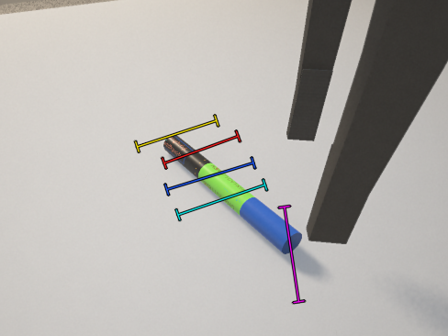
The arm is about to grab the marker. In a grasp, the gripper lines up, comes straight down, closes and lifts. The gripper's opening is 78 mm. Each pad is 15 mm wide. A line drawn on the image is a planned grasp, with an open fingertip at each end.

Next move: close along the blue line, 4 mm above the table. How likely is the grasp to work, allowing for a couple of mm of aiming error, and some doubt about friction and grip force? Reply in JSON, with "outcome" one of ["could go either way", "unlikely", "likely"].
{"outcome": "likely"}
